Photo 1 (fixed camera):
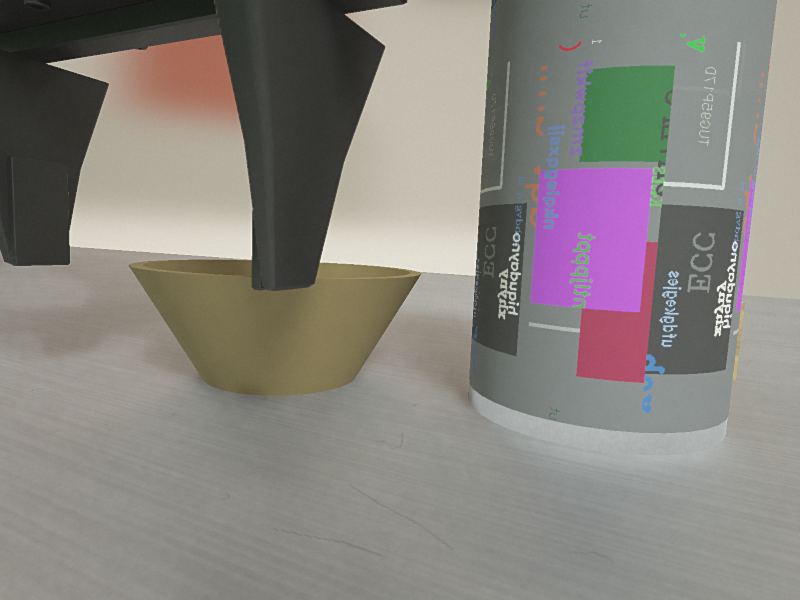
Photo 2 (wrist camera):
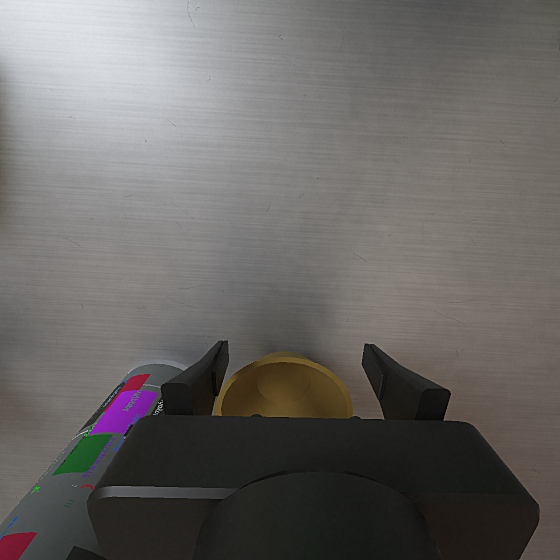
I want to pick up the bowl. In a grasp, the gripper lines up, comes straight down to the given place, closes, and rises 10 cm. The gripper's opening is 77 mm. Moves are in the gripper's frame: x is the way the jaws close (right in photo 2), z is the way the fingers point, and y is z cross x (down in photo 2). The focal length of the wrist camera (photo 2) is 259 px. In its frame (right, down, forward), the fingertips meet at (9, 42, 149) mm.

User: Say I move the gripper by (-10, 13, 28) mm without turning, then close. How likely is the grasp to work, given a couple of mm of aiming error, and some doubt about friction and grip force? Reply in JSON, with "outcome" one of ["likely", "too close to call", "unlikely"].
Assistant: {"outcome": "too close to call"}

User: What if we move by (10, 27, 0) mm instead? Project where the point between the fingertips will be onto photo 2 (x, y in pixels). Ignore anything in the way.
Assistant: (310, 390)

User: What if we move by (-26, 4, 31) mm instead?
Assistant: (256, 329)

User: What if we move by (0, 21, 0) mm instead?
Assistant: (294, 381)
